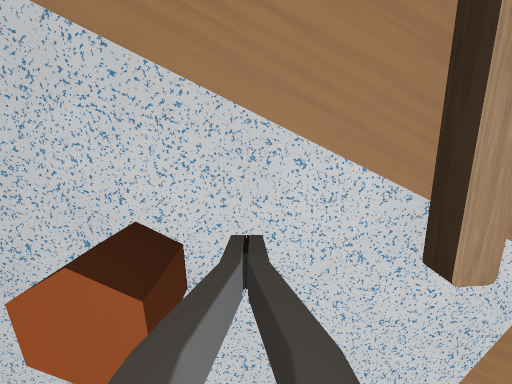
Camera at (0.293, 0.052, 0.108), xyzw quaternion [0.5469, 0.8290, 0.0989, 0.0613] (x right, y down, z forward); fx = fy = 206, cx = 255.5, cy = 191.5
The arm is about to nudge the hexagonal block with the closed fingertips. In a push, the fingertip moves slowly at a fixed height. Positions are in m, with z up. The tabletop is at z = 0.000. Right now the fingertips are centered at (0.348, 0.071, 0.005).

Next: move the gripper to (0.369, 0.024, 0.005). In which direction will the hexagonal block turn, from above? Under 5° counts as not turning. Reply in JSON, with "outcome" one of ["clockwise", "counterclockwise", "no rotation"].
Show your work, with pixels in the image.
The push goes from (247, 251) to (154, 252).
In the image, it goes mostly left.
The center of mass is at (118, 294). Projected to the push's height, it's at (138, 272).
The push's line passes above the center of mass.
Pushing left, above the center of mass, turns it counterclockwise.
Answer: {"outcome": "counterclockwise"}

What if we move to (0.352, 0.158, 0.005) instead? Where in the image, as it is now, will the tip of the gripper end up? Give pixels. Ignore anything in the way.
(381, 309)

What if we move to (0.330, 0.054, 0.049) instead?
(215, 255)
